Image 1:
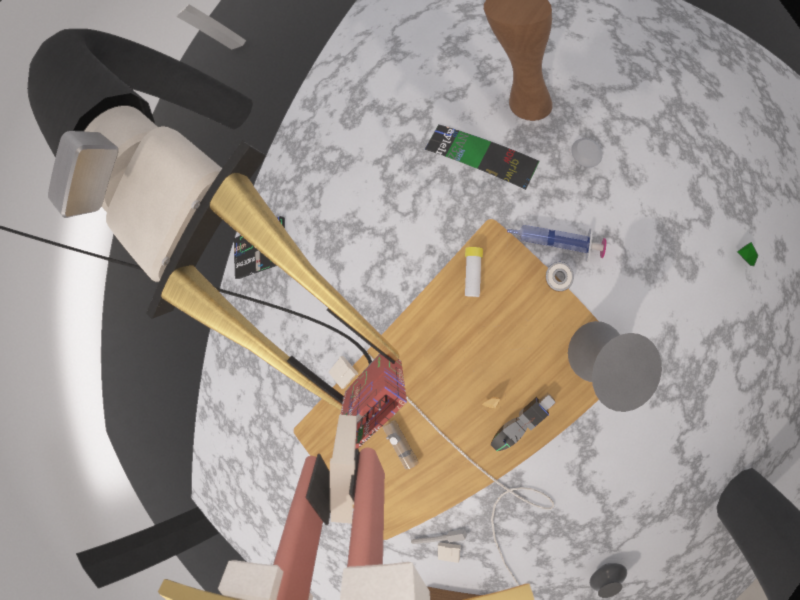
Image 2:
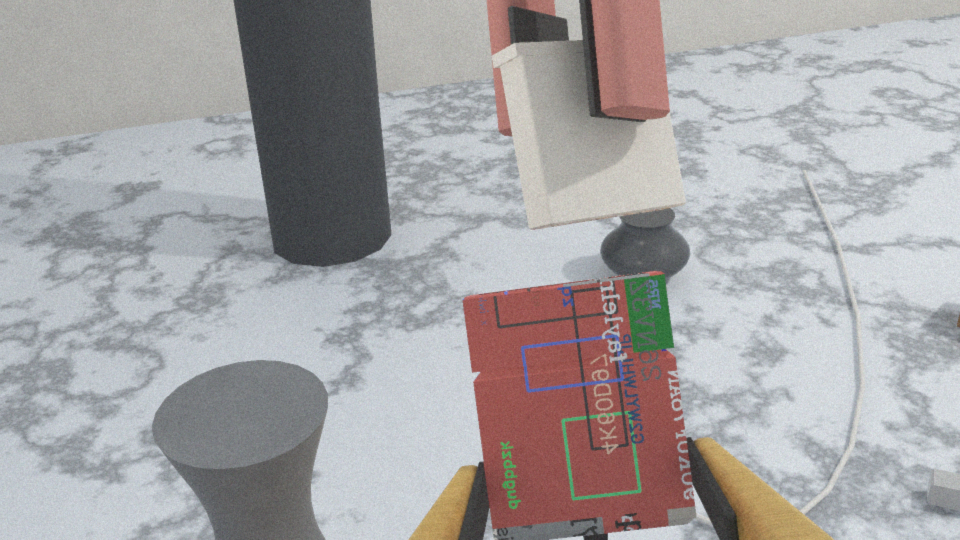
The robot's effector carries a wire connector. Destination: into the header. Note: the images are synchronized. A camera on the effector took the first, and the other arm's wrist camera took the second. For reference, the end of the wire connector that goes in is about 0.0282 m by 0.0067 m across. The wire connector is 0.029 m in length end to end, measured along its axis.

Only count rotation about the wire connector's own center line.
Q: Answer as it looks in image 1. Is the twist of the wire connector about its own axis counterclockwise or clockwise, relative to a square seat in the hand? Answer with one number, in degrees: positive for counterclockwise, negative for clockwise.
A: -21
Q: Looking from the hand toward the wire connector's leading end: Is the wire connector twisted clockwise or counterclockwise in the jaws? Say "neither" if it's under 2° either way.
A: Clockwise
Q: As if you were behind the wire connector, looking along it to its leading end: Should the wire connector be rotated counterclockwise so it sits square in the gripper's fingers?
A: Yes
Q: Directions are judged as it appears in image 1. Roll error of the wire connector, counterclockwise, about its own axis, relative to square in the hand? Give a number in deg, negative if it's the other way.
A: -21
